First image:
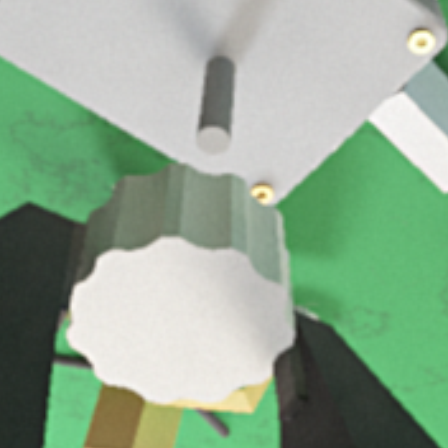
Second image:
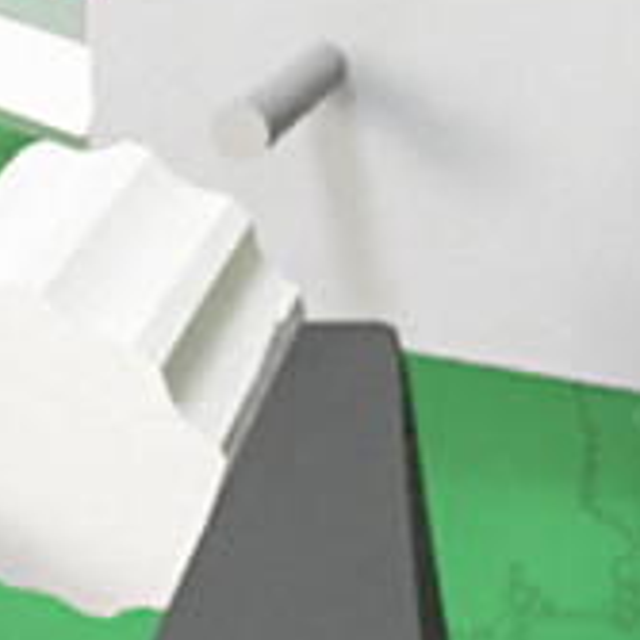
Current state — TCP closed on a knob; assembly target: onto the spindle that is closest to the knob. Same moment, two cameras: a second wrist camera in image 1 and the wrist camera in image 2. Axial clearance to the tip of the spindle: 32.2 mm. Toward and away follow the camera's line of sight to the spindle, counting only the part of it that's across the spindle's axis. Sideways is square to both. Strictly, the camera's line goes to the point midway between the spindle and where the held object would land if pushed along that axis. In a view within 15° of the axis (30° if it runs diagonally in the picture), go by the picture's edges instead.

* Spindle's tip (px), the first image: (213, 141)
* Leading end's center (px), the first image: (185, 249)
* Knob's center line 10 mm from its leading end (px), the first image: (181, 294)
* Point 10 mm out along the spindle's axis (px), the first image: (209, 177)
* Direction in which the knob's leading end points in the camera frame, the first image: [0.05, -0.49, 0.87]
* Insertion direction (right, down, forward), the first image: [0.10, -0.61, 0.79]
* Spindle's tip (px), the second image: (238, 133)
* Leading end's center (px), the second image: (129, 315)
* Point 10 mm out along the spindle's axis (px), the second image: (196, 169)
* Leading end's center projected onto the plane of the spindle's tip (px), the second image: (279, 165)
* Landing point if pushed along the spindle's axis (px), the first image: (202, 119)
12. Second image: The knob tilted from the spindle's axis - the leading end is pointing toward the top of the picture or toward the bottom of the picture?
Up
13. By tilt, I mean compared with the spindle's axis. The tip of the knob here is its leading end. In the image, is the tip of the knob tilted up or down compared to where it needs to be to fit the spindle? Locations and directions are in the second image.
up
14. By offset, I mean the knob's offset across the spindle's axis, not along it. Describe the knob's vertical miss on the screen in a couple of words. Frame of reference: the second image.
Too far down
